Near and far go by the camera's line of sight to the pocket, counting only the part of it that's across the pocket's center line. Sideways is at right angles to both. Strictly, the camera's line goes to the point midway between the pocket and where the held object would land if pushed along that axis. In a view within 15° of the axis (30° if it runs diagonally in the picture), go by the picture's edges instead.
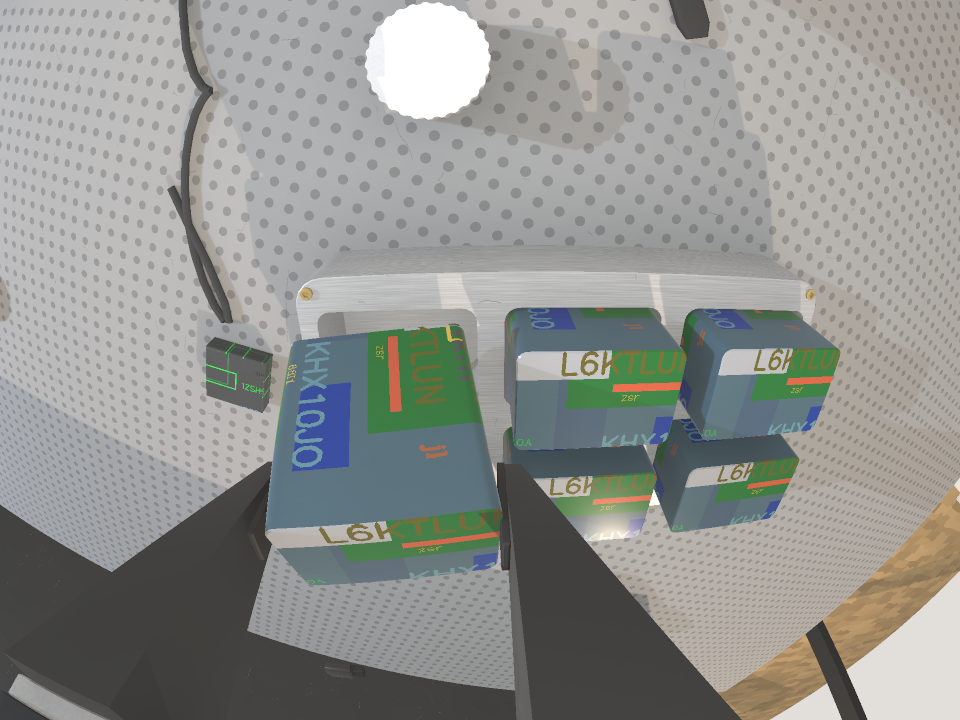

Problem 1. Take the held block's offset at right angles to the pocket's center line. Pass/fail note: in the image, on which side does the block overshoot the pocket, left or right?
Left
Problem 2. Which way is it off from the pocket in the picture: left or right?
Left
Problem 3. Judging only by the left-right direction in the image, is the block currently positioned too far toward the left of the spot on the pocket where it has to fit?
Yes
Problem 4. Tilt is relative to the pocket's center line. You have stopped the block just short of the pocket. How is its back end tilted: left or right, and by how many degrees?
Right, 13.5°
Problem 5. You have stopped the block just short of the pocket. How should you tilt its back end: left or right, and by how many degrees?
Left, 13.5°
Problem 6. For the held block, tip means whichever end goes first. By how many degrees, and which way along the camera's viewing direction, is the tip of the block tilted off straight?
11.7° toward the camera
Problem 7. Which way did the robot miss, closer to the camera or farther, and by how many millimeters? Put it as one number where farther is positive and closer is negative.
-5 mm
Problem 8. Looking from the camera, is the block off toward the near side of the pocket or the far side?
Near side
